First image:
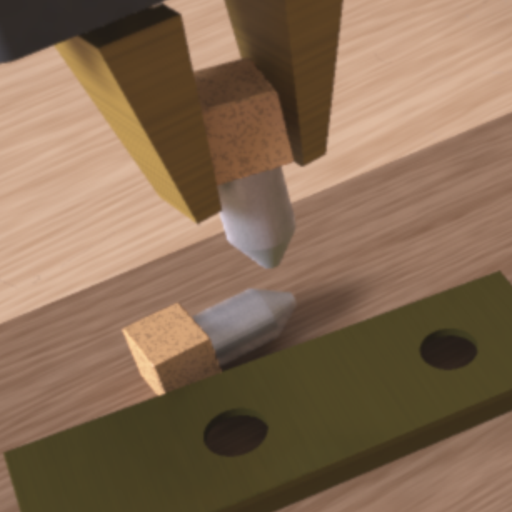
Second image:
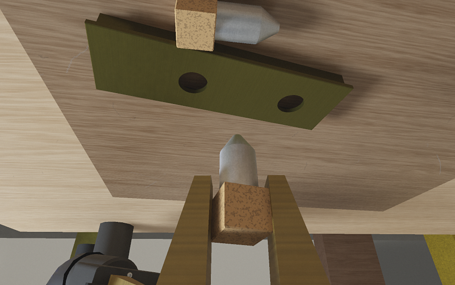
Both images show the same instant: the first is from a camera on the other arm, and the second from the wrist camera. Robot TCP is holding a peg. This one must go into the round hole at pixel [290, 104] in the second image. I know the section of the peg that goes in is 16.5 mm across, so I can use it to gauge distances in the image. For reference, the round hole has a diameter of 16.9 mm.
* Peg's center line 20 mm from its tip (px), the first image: (251, 193)
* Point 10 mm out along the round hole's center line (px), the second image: (292, 116)
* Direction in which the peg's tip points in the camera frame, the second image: [-0.01, -0.80, 0.59]
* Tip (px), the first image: (271, 262)

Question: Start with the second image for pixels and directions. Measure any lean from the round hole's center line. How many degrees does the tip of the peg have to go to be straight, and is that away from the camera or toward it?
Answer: 4°, toward the camera
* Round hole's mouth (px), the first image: (449, 348)
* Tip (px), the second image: (237, 137)
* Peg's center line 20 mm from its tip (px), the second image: (238, 173)

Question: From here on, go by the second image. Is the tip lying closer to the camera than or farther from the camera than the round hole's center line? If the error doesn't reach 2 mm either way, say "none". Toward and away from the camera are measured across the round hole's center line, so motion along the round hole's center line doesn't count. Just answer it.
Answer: Closer

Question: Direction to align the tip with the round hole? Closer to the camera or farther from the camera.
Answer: Farther
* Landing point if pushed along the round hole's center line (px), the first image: (298, 374)
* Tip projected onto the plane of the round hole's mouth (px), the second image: (235, 77)

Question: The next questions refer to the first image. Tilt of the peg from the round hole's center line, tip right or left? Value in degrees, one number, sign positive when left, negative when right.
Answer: -2
